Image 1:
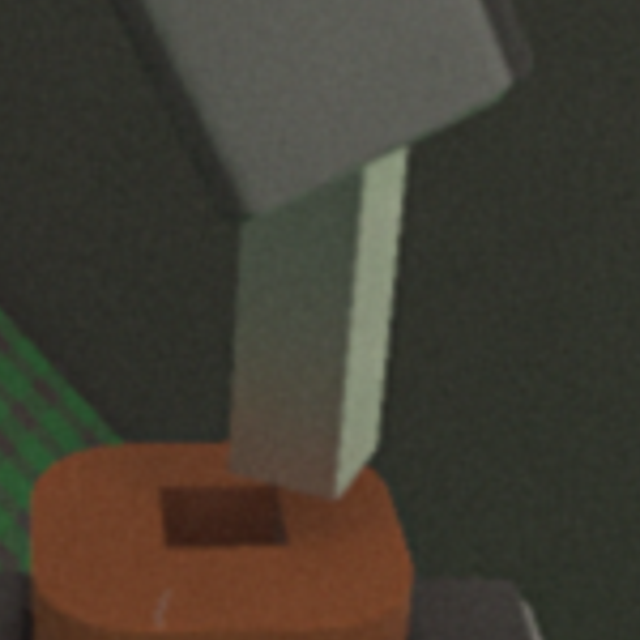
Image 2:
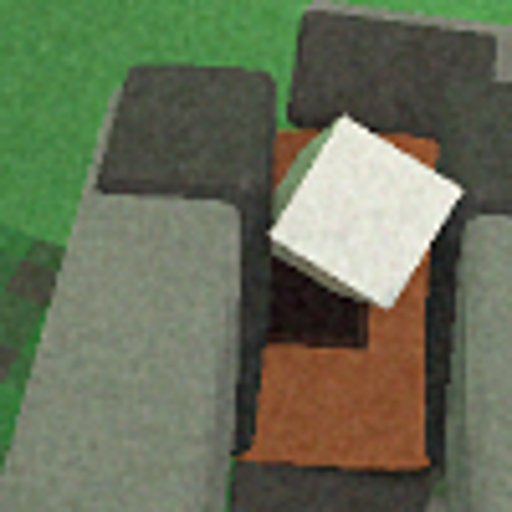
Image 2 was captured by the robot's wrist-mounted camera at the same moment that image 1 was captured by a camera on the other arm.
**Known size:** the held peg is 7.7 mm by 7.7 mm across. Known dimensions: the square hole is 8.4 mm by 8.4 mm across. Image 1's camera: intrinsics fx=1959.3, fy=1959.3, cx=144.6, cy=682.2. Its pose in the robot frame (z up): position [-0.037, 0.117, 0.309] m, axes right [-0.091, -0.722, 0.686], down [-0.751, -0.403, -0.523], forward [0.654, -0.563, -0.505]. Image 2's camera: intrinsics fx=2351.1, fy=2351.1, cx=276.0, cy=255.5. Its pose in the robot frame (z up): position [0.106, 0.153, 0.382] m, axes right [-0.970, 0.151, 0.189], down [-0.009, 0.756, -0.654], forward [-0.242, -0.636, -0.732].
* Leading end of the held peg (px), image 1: [302, 460]
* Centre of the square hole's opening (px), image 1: [222, 515]
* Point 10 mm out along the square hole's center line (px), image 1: [227, 385]
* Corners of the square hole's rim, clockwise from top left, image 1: [158, 487], [276, 485], [289, 546], [165, 548]
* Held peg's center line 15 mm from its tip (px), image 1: [318, 255]
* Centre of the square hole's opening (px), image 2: [315, 291]
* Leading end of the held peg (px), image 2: [319, 220]
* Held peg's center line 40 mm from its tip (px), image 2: [359, 213]
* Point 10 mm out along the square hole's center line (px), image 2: [318, 295]
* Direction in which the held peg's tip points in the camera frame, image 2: [-0.04, -0.01, 1.00]
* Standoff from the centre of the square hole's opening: 0.42 cm
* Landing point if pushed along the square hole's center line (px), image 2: [317, 220]
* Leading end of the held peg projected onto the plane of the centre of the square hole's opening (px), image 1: [299, 513]
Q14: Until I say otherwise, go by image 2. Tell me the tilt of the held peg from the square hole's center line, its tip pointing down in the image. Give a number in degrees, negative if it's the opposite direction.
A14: 0.2
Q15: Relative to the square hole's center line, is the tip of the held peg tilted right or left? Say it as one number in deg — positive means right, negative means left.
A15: -2.1
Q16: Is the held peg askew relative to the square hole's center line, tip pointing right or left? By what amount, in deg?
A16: Left, 2.1°
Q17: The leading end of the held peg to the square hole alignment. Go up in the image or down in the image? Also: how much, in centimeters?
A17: Down, 0.54 cm
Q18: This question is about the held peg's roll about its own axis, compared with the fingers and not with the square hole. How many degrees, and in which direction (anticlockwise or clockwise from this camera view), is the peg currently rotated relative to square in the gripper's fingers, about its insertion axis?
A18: 28.5°, clockwise
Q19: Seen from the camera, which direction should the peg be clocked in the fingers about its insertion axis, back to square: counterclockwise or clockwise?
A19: counterclockwise
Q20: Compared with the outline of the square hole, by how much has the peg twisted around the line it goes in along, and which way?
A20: Clockwise, 28.5°.
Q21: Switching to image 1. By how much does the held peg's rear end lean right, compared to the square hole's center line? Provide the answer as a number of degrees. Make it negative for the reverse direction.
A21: 0.6
